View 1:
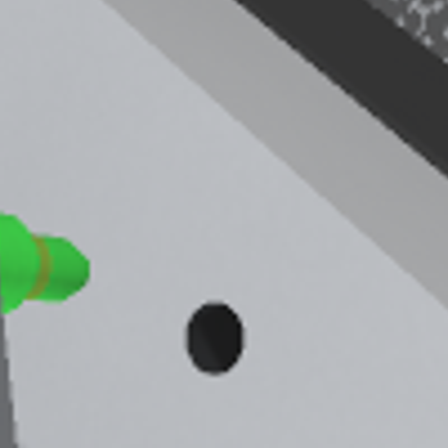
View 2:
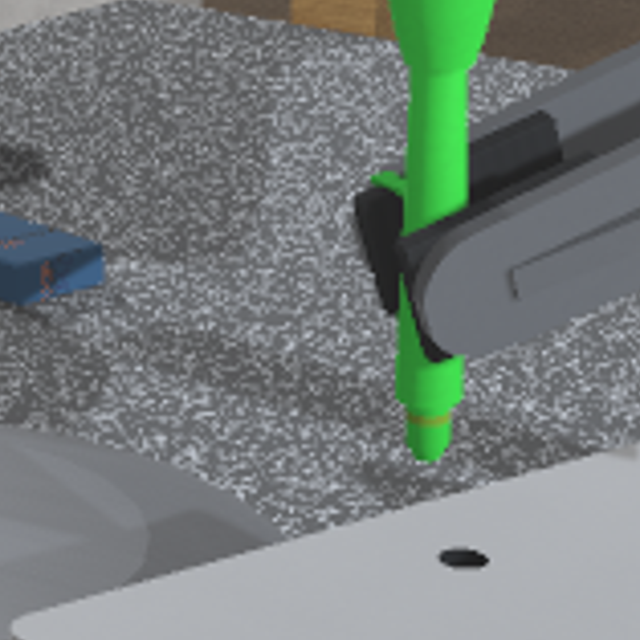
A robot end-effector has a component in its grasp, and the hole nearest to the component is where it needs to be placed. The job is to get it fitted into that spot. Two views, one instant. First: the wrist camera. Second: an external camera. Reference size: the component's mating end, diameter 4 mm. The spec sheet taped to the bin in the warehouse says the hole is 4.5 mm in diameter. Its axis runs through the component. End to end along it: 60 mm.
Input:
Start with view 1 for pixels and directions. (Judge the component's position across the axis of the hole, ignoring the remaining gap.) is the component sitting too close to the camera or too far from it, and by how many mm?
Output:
too far from the camera, 3 mm
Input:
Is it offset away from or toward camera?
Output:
Away
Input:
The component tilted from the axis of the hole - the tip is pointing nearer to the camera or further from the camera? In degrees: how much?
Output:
6° nearer
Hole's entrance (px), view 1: (214, 338)
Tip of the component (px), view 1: (77, 271)
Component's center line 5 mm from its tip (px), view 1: (15, 265)
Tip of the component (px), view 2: (426, 456)
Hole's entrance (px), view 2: (463, 558)
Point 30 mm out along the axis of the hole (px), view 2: (491, 240)
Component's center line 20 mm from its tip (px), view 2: (433, 245)
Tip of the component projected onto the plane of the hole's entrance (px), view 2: (418, 564)
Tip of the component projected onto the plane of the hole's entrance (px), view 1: (184, 279)
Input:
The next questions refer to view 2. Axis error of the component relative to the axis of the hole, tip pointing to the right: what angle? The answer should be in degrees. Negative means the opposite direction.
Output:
2
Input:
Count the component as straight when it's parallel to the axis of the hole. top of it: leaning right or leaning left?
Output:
left
